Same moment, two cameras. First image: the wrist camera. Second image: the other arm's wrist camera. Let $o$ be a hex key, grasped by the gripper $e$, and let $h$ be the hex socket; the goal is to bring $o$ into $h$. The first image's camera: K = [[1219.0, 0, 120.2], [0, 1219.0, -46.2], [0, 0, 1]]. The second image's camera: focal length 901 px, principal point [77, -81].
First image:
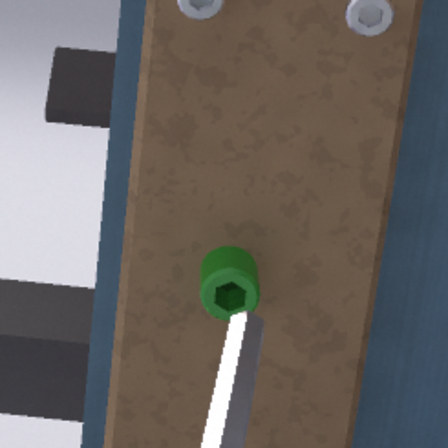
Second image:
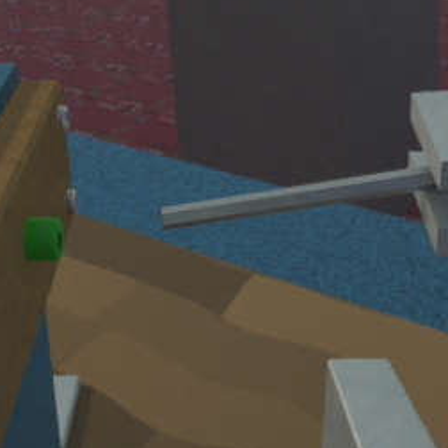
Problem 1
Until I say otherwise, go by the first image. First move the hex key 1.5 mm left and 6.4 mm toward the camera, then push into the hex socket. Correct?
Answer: No. That move goes the wrong way. Tilt the hex key's back end 9° right, pivoting on its tip. Turn it 6° clockwise, as seen from its back end. Move the hex key 1.5 mm left and 6.4 mm away from the camera. Then slide it straight in.
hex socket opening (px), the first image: [230, 296]
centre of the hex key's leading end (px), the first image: [248, 325]
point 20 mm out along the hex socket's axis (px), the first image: [237, 418]
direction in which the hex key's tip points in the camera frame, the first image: [0.21, -0.24, 0.95]
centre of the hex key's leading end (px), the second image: [162, 218]
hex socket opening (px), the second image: [60, 239]
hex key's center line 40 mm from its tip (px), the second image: [422, 178]
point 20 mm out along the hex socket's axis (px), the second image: [189, 239]
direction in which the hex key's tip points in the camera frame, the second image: [-0.96, 0.22, 0.20]
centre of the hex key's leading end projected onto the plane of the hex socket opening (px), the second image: [67, 219]
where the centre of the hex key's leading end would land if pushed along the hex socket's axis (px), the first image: [241, 241]
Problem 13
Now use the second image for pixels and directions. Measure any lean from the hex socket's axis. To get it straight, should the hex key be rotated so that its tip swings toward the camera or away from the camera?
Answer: Toward the camera
